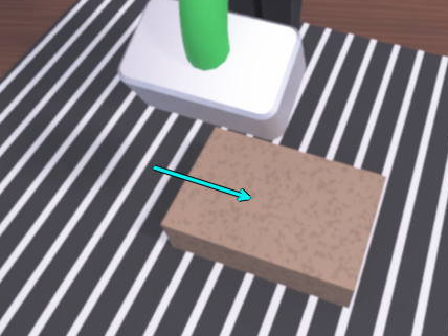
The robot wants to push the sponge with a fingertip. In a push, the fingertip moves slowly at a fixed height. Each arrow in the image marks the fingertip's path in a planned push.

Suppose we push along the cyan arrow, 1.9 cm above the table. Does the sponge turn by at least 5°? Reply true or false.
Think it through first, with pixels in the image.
The push goes from (154, 167) to (248, 197).
In the image, it goes mostly right.
The center of mass is at (278, 212). Projected to the push's height, it's at (277, 207).
The push's line passes through the center of mass.
Pushing right, through the center of mass, slides it with almost no turn.
Answer: false
